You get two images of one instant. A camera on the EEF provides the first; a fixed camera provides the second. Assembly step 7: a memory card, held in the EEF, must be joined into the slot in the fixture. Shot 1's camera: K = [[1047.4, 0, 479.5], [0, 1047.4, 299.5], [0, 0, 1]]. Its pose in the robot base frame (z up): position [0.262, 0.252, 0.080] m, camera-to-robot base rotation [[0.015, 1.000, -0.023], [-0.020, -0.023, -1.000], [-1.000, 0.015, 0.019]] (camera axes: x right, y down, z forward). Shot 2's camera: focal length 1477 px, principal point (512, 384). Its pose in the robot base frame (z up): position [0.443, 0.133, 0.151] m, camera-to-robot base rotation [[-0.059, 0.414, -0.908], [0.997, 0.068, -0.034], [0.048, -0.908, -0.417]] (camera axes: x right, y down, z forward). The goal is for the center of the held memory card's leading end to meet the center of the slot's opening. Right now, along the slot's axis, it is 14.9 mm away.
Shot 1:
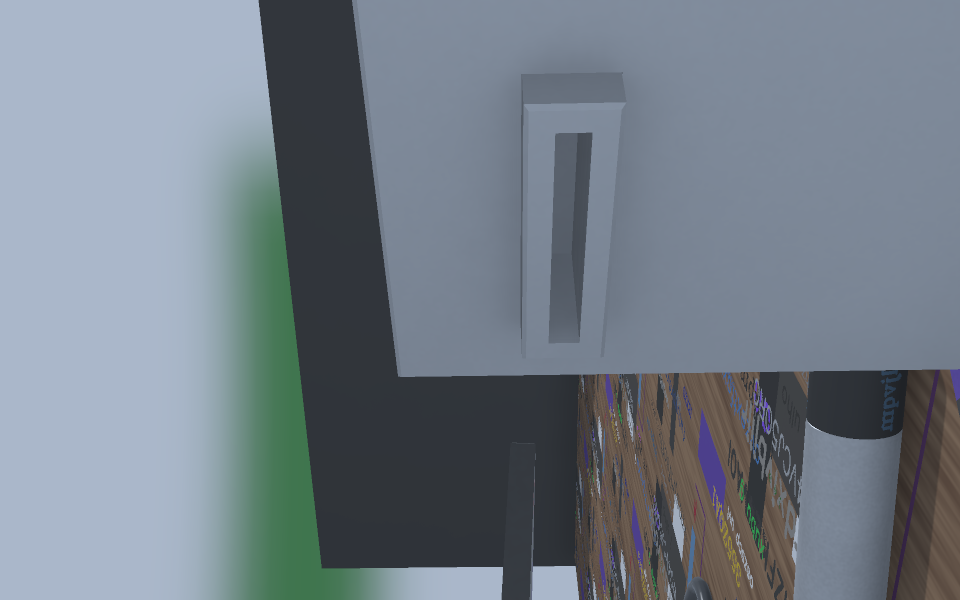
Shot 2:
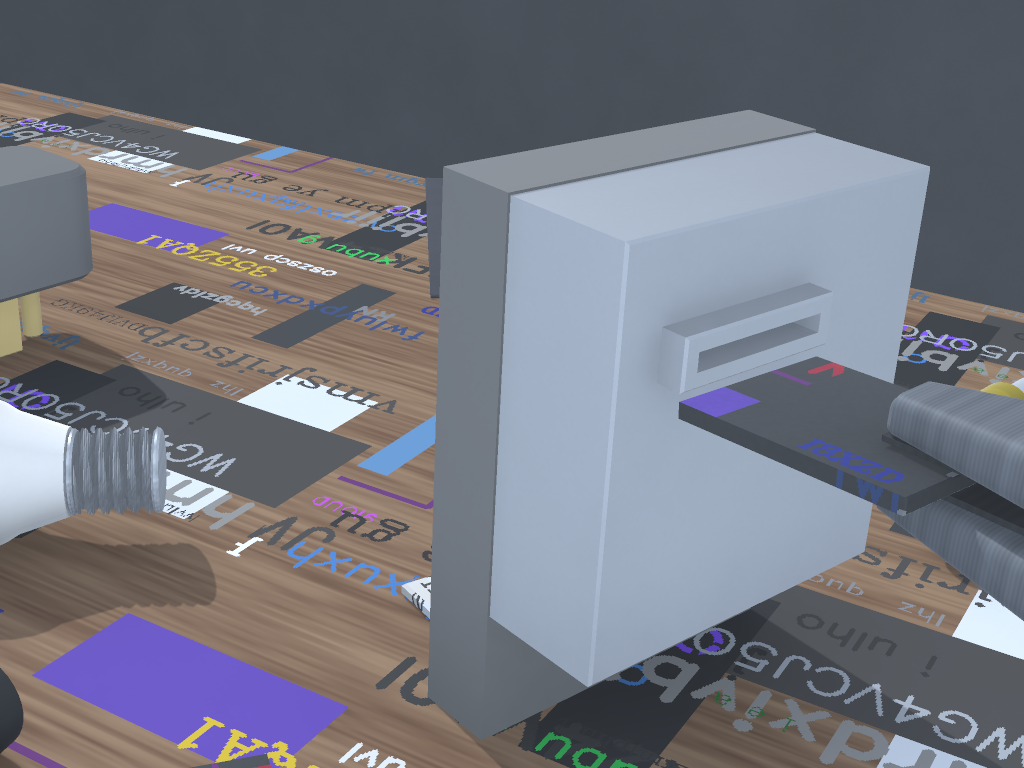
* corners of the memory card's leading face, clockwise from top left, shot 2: (677, 401), (815, 355), (813, 371), (677, 418)
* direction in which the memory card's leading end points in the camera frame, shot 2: [-0.63, -0.29, 0.72]
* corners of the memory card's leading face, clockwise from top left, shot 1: (510, 441), (535, 442), (532, 583), (511, 582)
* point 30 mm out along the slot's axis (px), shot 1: (593, 544)
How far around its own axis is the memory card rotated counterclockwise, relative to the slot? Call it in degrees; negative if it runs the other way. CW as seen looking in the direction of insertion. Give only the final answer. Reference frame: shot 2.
0
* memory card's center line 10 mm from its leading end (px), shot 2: (813, 411)
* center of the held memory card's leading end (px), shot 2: (748, 385)
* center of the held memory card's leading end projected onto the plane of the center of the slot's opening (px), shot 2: (660, 344)
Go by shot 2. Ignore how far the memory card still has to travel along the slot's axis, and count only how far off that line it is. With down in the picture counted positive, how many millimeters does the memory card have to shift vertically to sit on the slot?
-5.7 mm
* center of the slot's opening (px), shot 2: (761, 342)
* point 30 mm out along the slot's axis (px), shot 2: (947, 422)
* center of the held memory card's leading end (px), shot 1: (522, 518)
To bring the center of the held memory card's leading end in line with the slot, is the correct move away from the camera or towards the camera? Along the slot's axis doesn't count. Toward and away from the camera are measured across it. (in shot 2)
away
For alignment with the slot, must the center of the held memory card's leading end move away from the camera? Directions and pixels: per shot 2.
yes
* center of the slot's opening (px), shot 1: (568, 248)
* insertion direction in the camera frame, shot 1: [0.00, -0.71, 0.70]
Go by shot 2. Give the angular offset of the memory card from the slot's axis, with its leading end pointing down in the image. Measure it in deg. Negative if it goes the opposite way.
+3
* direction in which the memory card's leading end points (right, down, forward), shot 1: [0.07, -0.72, 0.69]
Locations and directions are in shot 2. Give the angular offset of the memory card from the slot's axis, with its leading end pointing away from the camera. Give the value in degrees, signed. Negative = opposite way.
+3
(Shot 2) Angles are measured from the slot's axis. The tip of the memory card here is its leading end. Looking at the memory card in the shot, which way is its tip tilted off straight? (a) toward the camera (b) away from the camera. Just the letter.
b
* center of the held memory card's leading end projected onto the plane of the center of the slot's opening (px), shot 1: (518, 394)
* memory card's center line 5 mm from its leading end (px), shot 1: (520, 567)
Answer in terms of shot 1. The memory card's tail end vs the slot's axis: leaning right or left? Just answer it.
left
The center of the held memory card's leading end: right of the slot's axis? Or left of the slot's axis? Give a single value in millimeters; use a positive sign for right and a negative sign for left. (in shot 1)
-5.4
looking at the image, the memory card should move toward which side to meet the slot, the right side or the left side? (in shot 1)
the right side
